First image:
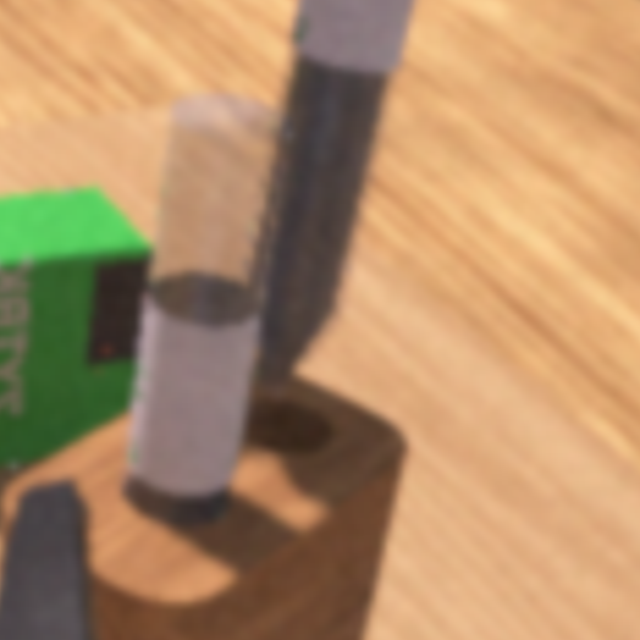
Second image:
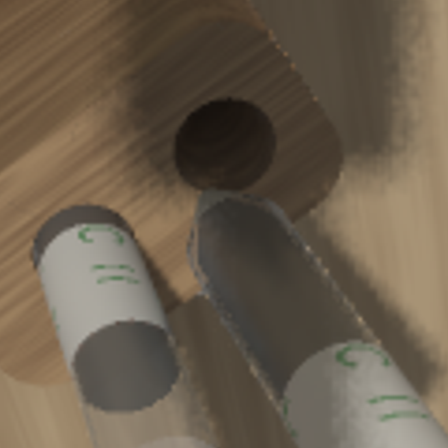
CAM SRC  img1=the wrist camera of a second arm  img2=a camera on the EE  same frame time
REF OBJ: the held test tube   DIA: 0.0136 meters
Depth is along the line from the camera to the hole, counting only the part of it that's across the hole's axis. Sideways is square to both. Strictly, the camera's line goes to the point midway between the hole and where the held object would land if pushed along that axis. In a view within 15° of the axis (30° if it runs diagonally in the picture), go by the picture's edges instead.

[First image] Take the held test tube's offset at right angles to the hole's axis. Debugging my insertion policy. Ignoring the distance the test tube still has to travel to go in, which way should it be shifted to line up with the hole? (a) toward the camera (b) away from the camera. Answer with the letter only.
b
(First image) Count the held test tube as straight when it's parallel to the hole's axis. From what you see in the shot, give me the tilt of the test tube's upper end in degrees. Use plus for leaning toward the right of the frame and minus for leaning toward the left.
3°
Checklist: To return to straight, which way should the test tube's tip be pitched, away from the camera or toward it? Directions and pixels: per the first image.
The tip should be pitched 3° away from the camera.
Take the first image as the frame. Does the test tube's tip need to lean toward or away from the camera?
It needs to lean away from the camera.
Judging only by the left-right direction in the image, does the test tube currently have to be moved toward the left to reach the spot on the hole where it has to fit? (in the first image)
No
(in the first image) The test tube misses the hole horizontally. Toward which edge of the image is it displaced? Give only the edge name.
left
